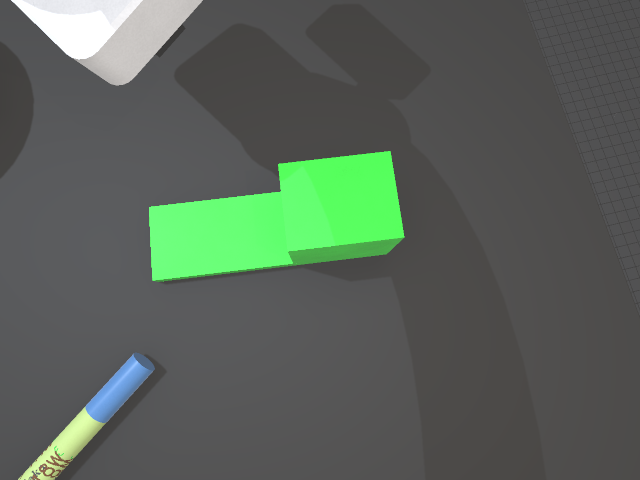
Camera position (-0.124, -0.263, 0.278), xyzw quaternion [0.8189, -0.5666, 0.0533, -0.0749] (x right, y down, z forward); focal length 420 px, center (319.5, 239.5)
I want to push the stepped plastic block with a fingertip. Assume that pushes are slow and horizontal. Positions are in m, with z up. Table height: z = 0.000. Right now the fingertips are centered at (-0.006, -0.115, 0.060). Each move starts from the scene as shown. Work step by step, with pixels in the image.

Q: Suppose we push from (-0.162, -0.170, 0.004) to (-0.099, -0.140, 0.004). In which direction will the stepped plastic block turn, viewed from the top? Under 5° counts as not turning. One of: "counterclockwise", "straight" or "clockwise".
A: Center of mass: (313, 218)
Path: (161, 321) to (160, 216)
Looking along the push, its line passes 0.102 m left of the center of mass.
Pushing on the left turns it clockwise.
Answer: clockwise

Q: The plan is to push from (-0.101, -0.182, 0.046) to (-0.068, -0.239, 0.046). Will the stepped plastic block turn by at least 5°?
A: Center of mass: (313, 218)
Path: (198, 227) to (313, 209)
The line of the push goes through the center of mass.
That leaves almost no lever to turn it.
Answer: No
